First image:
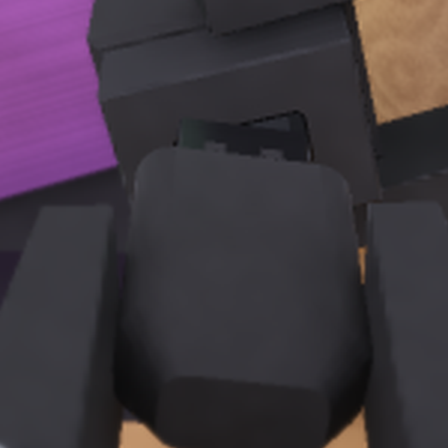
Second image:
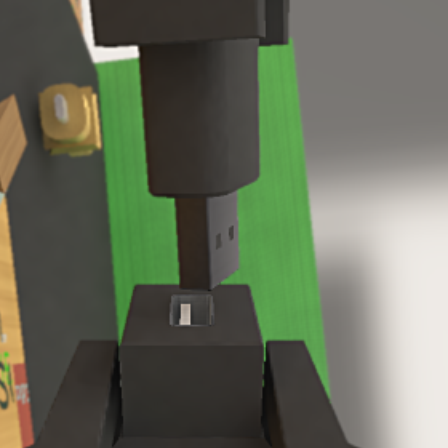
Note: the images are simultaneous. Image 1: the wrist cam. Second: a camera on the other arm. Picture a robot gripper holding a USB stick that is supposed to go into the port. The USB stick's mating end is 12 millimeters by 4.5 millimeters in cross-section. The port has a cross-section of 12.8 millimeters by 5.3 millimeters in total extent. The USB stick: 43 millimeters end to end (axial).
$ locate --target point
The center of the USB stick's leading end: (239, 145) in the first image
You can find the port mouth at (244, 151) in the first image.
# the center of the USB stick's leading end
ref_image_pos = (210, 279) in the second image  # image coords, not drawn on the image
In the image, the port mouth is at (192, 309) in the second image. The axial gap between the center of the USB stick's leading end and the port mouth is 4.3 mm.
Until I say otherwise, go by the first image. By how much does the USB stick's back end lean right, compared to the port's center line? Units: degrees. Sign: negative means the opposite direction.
-2
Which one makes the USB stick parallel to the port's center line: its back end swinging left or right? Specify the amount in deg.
right, 2°
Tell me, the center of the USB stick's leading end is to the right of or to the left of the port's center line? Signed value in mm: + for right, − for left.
-0.4
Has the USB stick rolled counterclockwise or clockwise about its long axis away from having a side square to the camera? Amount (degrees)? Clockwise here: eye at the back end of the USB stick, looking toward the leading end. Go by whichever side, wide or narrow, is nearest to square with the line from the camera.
clockwise, 8°
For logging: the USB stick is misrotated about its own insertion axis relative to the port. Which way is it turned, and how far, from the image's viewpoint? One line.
clockwise 21 degrees
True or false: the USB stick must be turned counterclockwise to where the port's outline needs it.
True
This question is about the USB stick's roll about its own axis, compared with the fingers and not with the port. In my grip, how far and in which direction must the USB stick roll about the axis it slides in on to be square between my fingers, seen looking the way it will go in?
8° counterclockwise
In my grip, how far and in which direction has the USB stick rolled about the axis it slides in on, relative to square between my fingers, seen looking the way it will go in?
8° clockwise
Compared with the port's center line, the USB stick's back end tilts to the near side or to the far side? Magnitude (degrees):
far side, 3°
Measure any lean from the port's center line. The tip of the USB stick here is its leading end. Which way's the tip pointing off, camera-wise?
Toward the camera.
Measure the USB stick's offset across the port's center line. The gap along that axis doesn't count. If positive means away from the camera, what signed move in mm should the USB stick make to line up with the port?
+2.5 mm
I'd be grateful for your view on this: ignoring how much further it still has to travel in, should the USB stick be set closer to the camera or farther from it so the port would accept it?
farther
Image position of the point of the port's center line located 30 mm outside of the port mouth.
(257, 296)
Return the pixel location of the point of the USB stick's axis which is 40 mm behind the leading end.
(242, 391)
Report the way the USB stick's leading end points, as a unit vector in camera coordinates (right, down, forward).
[-0.02, -0.55, 0.83]
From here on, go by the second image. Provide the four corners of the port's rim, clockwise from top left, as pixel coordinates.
(173, 295), (210, 295), (212, 325), (171, 325)
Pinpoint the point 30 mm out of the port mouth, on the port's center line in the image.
(192, 71)
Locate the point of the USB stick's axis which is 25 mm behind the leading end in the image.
(202, 77)
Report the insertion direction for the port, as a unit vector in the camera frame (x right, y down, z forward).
[0.00, 0.90, 0.43]
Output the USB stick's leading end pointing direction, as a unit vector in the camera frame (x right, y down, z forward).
[0.05, 0.92, 0.39]
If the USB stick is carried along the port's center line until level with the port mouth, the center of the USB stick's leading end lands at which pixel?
(210, 309)
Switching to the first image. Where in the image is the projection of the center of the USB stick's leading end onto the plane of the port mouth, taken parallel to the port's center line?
(238, 128)
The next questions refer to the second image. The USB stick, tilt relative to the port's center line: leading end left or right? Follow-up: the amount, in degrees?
right, 3°
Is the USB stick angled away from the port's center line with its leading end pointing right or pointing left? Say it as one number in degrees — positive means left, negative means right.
-3
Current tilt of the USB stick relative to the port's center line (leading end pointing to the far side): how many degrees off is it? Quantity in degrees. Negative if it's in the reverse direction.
-2
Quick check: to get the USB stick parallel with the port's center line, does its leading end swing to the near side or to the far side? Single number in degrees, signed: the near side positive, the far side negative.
-2
